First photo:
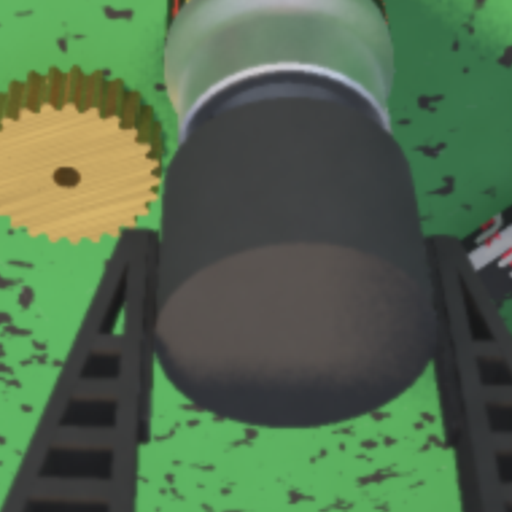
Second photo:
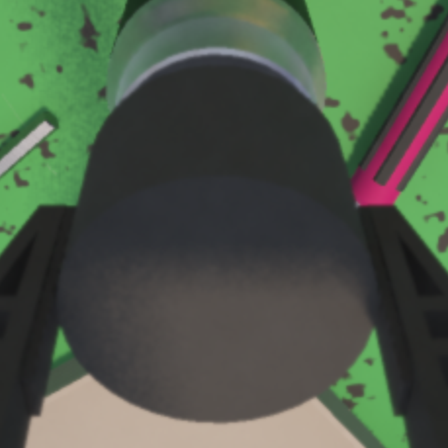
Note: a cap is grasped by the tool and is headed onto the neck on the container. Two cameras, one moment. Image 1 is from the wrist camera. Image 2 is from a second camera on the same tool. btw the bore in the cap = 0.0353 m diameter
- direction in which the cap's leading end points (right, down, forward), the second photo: [0.00, -0.54, 0.84]
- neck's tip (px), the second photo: [216, 150]
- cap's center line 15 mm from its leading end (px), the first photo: [292, 266]

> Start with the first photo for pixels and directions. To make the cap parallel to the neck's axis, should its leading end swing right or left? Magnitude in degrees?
0°
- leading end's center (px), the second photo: [216, 183]
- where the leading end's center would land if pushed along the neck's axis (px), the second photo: [216, 151]
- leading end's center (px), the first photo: [288, 195]
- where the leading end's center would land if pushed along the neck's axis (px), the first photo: [285, 153]
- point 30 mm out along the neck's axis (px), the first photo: [294, 293]
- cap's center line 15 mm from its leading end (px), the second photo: [217, 243]
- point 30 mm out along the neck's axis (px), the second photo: [216, 266]
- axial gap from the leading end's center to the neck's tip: 9.8 mm
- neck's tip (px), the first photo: [285, 154]
